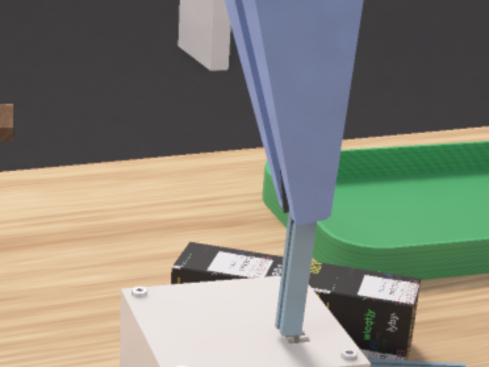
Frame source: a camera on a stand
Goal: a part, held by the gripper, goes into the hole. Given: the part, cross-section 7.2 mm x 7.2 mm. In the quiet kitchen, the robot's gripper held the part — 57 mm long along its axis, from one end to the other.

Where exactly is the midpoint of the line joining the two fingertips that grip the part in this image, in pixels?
[305, 214]
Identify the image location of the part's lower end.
[288, 330]
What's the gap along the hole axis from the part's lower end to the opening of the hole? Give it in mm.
2.9 mm
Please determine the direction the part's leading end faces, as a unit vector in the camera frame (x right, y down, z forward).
[-0.12, 0.88, 0.45]
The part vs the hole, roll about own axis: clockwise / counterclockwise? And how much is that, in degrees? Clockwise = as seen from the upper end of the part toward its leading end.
Hard to tell from this view: somewhere between 20 degrees clockwise and 9 degrees counterclockwise. I'd look again from closer, or from another side.
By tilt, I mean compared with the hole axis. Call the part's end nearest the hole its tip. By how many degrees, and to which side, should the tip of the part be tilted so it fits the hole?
2° to the right
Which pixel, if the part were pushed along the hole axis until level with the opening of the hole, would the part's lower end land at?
[287, 337]
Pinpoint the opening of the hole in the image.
[296, 337]
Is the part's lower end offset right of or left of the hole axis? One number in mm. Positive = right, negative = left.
-3.2
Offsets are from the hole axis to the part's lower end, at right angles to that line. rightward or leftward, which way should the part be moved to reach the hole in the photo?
rightward
